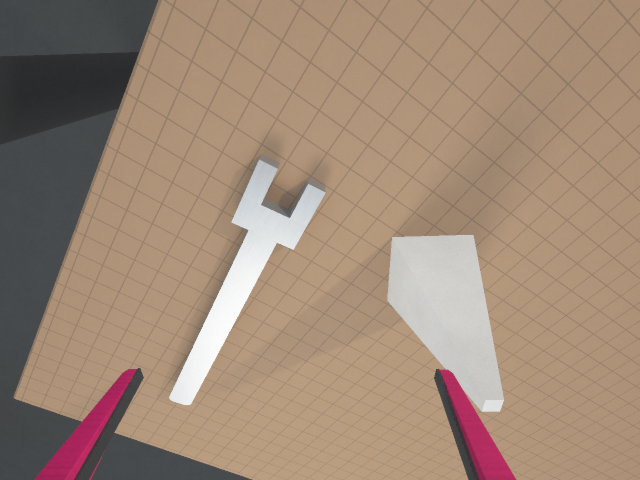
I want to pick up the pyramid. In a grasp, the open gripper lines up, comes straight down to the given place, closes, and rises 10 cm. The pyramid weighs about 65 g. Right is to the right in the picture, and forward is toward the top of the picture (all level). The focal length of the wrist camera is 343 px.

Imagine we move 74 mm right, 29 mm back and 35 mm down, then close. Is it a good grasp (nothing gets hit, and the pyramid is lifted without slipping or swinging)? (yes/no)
yes

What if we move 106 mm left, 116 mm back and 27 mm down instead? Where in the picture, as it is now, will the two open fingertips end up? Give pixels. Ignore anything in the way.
(24, 477) and (187, 477)

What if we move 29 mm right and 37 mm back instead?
(251, 443) and (500, 444)
